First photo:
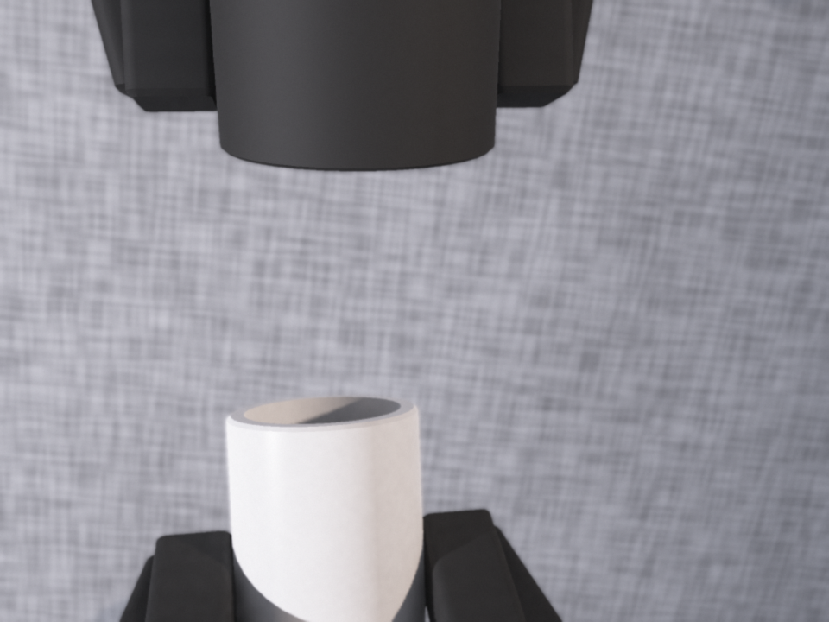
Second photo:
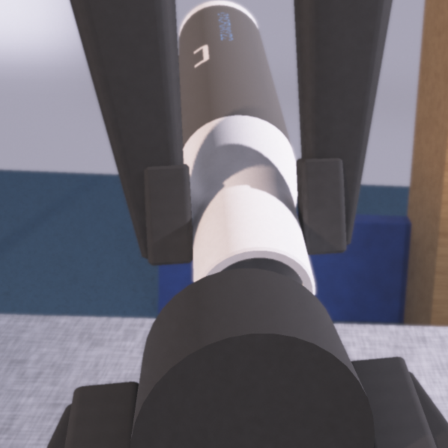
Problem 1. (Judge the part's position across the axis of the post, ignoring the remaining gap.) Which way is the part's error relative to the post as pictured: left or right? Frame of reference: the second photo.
Left

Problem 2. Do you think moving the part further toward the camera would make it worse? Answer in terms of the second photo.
Yes

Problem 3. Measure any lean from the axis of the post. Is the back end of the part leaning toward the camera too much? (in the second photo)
Yes
